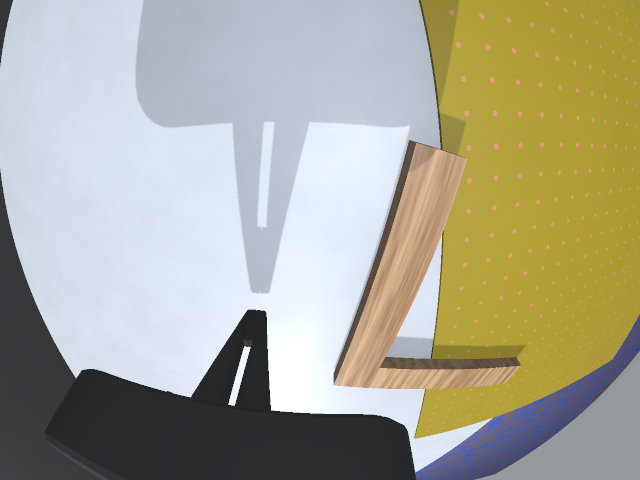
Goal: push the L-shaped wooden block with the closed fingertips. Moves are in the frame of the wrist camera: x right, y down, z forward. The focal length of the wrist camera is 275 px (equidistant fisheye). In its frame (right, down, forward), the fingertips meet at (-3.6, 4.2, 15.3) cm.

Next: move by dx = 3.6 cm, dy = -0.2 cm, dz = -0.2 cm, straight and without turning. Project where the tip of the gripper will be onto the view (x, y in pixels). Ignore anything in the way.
(319, 311)

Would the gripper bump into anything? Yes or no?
No
